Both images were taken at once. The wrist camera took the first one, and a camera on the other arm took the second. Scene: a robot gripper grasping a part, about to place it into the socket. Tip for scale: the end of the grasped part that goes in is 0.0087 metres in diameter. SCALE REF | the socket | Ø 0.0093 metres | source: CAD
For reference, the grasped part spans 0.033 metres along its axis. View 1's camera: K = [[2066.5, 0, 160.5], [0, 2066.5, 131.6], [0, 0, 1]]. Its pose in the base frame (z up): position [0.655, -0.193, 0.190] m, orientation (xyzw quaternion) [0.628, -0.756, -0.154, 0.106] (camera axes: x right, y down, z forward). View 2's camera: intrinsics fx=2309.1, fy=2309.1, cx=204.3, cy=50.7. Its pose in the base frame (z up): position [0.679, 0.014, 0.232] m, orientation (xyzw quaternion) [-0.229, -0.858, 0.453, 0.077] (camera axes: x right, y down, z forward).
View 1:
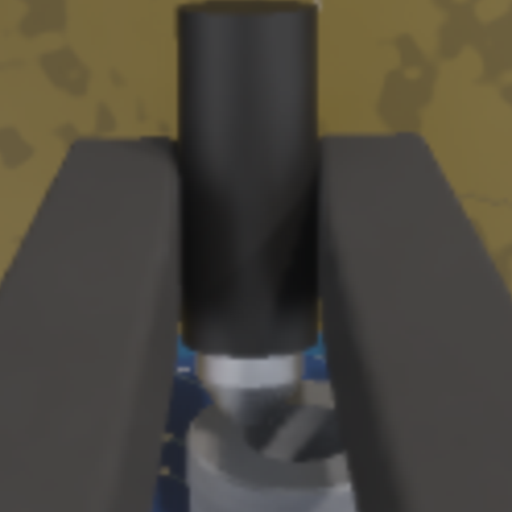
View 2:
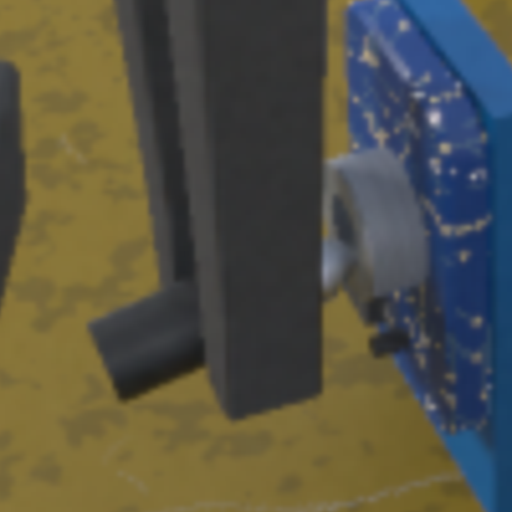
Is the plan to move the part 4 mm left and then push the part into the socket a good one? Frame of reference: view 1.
Not yet. That move goes the wrong way. Tilt the part's tail end 11.8° closer to the camera, pivoting on its tip. Shift the part 4 mm right. Then slide it straight in.
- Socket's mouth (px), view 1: (300, 432)
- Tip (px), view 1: (250, 418)
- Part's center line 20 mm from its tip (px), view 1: (248, 174)
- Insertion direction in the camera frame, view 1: [0.03, 0.93, 0.37]
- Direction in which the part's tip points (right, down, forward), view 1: [0.02, 0.99, 0.17]
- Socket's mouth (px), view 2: (344, 230)
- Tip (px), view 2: (348, 254)
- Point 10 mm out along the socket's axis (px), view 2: (270, 251)
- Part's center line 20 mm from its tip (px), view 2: (202, 319)
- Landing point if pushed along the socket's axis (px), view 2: (356, 252)
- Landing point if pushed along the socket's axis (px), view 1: (250, 430)
